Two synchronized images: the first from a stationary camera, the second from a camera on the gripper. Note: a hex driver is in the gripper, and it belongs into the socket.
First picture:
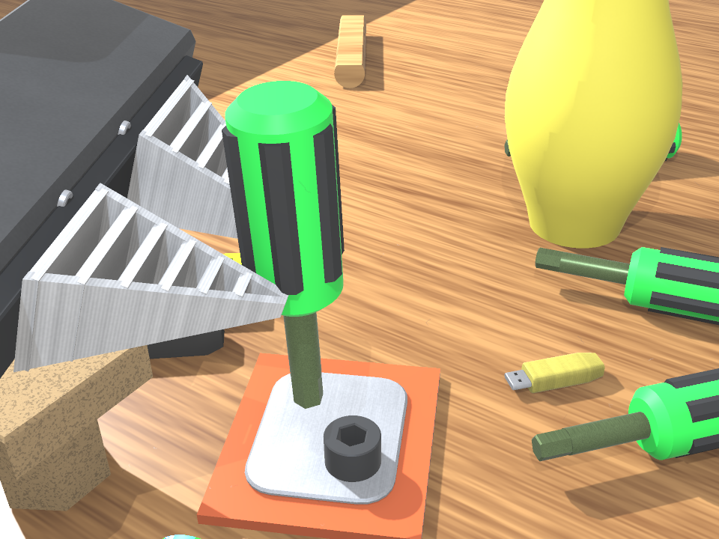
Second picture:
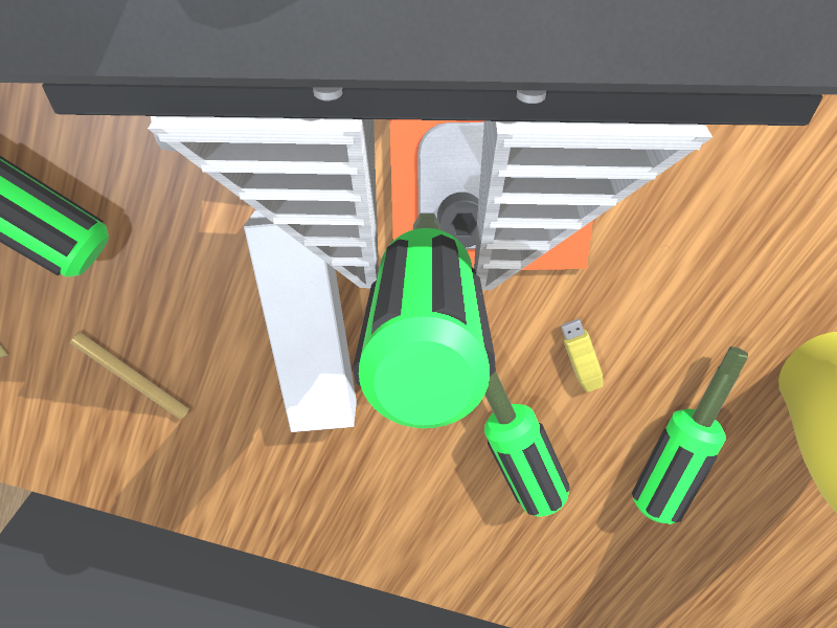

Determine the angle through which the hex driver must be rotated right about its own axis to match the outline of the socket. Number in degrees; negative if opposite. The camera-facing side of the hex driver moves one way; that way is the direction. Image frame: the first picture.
1
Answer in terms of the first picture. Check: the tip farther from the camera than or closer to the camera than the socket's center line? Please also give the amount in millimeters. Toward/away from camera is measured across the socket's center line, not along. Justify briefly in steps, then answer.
The first picture: tip at [308, 399], socket at [352, 434]
The second picture: tip at [426, 224], socket at [463, 225]
Let g be the gap along the axis, d the offset away from the first picture's camera, and s the offset to the right in the first picture
s ≈ -12.2 mm
In the first picture it looks 9.9 mm out along the axis: 0.71 g + 0.7 d + 0.02 s = 9.9
In the second picture it looks -10.8 mm across the axis (right is positive): 1.0 d - 0.1 s = -10.8
Solving: g = 26.1 mm, d = -12.0 mm
=> 12.0 mm closer
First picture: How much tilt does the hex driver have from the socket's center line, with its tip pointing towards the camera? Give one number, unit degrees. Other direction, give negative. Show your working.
If it were straight, the hex driver would be seen about 48° from end-on
It's seen about 46° from end-on
Its rear end leans 48 - 46 = 2° closer to the camera, so its tip points farther from the camera
=> -2
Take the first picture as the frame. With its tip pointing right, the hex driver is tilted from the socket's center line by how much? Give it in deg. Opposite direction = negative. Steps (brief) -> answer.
Tip at [308, 399]
50 mm back along its center line: [293, 251]
If it were straight, that would be at [299, 246]
The difference has a component of 5.7 px left
At about 4.11 px/mm, that's 5.7 / 4.11 = 1.4 mm
Its rear end leans asin(1.4 / 50) = 2° that way, so its tip points right
=> 2
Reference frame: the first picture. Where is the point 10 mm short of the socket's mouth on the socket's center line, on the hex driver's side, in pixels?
[351, 410]
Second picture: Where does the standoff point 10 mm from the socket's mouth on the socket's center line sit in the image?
[466, 234]
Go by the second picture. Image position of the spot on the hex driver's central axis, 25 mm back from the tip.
[426, 252]
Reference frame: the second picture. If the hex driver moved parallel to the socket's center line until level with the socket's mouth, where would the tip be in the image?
[423, 199]
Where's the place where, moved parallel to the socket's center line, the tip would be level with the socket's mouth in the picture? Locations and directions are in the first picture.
[313, 465]
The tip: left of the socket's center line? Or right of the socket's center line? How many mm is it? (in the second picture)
11.9 mm left
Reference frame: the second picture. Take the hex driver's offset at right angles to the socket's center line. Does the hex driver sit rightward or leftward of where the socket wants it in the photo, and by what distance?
Leftward, 11.9 mm
